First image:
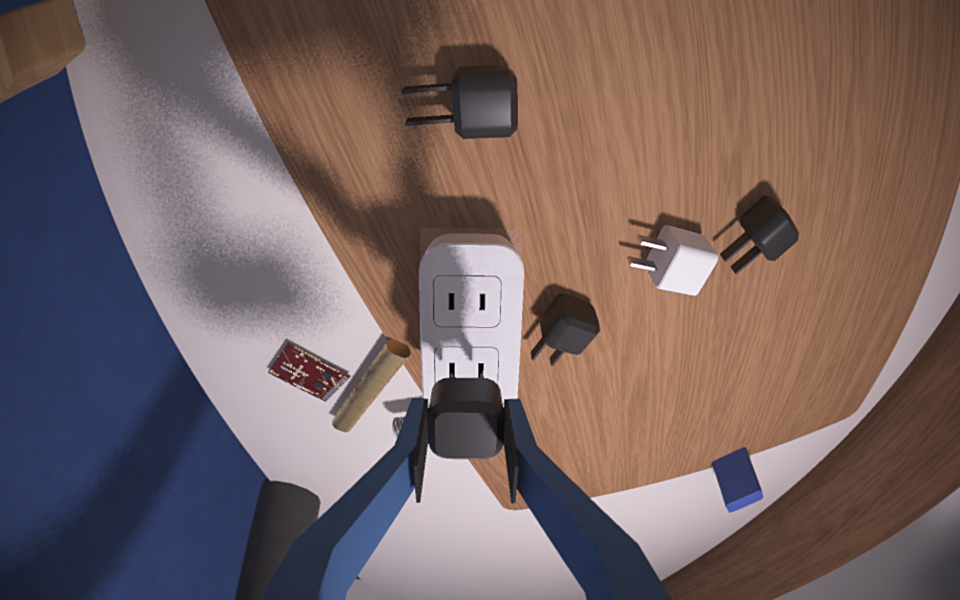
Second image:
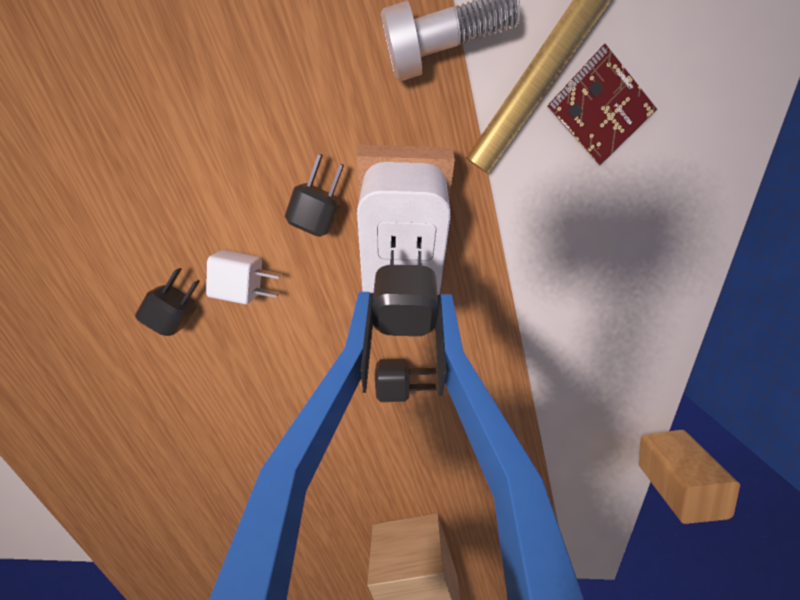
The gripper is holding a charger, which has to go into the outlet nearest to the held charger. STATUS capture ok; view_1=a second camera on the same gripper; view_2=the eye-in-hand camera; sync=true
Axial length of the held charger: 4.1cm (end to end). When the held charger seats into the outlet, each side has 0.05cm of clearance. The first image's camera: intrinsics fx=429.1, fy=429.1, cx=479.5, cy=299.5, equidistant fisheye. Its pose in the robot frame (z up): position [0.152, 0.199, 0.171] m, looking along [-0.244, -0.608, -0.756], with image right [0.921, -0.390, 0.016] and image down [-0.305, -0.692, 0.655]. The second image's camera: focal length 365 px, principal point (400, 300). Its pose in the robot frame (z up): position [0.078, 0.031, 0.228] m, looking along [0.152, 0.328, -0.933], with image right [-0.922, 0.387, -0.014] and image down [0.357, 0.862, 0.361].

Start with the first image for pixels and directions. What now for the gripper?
It's lined up and straight, so push it straight in.

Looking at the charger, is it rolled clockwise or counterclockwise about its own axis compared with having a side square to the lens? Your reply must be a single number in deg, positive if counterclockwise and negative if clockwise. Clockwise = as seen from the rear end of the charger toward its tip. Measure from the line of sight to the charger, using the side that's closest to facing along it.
0
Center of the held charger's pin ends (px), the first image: (466, 379)
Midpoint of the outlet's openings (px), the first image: (466, 370)
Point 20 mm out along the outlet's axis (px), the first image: (466, 392)
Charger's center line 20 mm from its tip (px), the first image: (466, 403)
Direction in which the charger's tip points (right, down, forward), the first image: [-0.02, -0.29, 0.96]
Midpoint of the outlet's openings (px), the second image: (406, 242)
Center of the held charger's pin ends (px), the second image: (405, 255)
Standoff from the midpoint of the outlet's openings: 9.7 mm
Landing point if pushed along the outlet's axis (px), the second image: (406, 242)
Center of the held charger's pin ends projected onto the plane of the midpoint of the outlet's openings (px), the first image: (466, 369)
